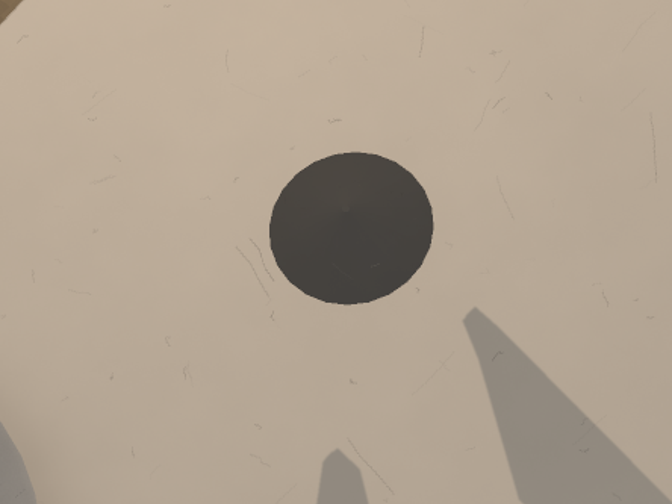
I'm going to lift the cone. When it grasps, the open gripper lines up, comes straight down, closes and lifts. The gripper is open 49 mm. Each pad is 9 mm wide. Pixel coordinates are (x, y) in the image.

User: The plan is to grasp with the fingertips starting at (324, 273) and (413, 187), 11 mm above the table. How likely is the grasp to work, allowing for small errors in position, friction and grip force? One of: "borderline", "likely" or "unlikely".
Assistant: unlikely
